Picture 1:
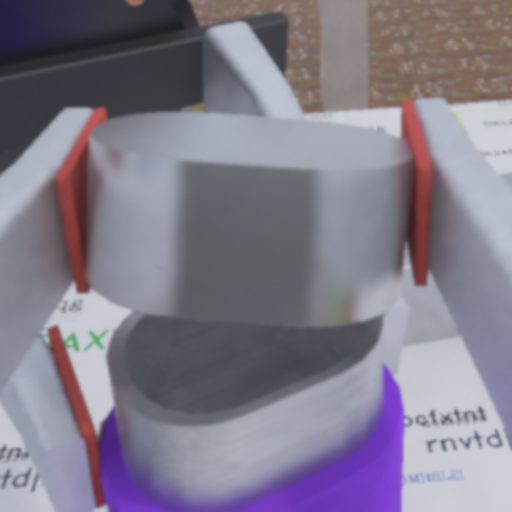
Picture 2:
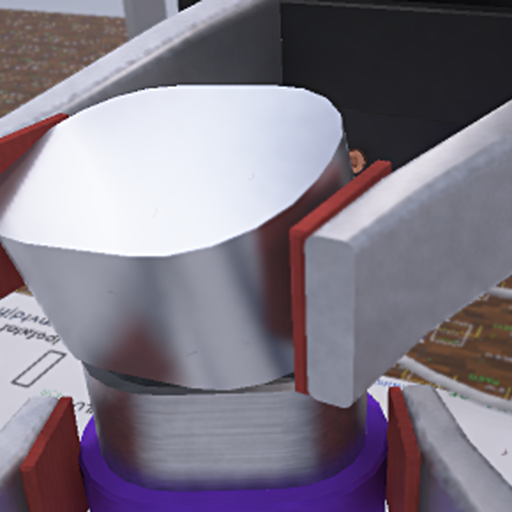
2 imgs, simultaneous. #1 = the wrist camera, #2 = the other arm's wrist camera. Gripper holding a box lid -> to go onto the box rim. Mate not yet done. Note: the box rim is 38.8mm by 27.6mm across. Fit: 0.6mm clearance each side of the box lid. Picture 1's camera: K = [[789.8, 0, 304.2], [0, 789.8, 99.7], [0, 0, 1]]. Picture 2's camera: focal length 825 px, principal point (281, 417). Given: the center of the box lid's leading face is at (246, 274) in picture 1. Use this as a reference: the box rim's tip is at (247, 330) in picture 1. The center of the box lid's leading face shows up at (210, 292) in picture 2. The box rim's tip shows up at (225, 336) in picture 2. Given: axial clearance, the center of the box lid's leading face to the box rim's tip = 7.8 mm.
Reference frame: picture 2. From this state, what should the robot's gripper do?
Tilt the box lid's back end 14° right and 10° farther from the camera, pivoting on its leading end. Twist it 29° counterclockwise, as seen from its back end. Move the box lid 1.5 mm right and 1.9 mm farther from the camera. Then guide it straight on.

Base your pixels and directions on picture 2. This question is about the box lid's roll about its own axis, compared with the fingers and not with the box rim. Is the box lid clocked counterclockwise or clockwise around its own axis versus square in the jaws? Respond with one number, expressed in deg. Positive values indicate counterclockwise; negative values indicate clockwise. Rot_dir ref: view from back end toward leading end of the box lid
+1
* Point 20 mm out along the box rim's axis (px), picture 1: (238, 208)
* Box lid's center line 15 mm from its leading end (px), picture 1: (253, 168)
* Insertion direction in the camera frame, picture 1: [0.03, 0.91, 0.42]
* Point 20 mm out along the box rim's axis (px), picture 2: (213, 194)
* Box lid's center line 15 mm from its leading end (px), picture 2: (169, 193)
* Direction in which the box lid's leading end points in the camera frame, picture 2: [0.25, 0.65, 0.71]
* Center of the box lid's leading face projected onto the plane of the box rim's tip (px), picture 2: (215, 344)
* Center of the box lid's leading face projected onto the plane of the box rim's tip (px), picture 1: (249, 318)

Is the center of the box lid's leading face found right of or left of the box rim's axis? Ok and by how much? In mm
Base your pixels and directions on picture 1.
Right, 0.4 mm

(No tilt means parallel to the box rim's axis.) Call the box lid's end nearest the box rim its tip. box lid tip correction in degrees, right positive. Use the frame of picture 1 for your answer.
7

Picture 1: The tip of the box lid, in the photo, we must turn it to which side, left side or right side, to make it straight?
right
